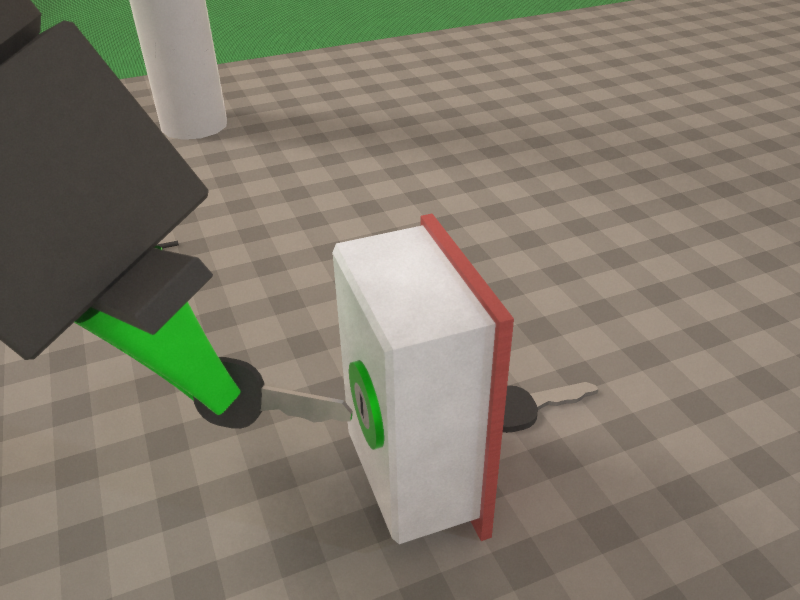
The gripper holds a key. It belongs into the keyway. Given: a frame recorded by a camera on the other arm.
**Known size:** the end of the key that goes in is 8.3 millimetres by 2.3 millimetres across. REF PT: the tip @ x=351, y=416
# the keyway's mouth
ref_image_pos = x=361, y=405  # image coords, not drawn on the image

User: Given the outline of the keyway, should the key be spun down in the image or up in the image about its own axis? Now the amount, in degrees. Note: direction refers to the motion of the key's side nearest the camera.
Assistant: Down, 20 degrees
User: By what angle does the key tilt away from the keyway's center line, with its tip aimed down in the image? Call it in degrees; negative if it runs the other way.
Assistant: 25
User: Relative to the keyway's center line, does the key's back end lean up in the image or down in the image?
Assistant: Up
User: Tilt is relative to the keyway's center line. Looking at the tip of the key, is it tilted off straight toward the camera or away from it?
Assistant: Toward
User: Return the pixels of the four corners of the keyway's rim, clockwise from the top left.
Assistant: x=359, y=391, x=362, y=398, x=364, y=419, x=361, y=412
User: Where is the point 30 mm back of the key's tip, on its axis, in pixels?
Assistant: x=255, y=398
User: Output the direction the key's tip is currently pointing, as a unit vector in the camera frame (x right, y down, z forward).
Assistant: [0.98, 0.16, -0.13]
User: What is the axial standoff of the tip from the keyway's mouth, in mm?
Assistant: 3.5 mm
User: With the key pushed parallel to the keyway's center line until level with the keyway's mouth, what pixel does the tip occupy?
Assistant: x=362, y=413
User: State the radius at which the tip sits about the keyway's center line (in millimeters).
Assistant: 2.8 mm
